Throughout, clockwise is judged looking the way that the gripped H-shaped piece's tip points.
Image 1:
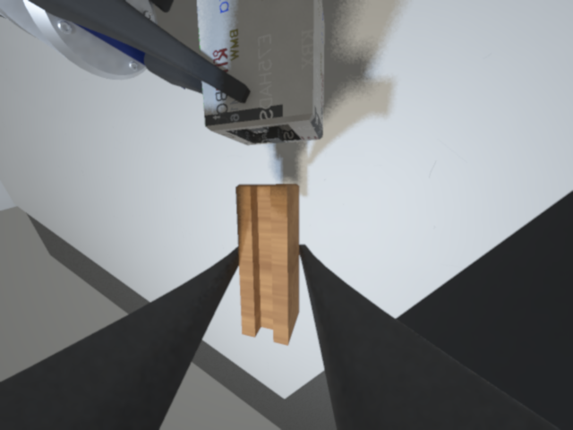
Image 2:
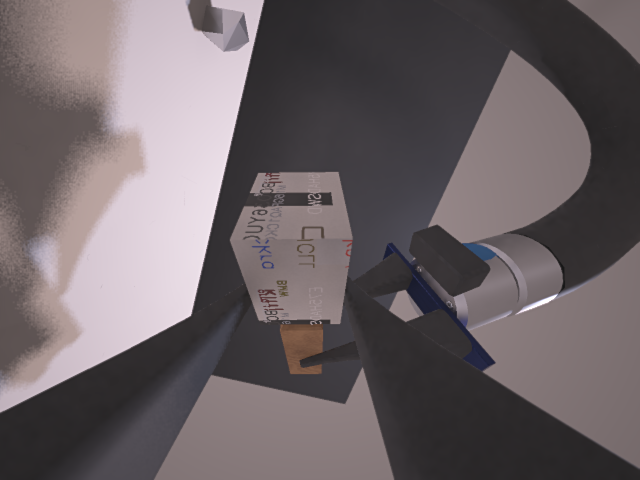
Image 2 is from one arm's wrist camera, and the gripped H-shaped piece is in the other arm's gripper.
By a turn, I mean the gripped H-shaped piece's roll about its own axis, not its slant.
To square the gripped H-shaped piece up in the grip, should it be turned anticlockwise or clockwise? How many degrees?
17° clockwise
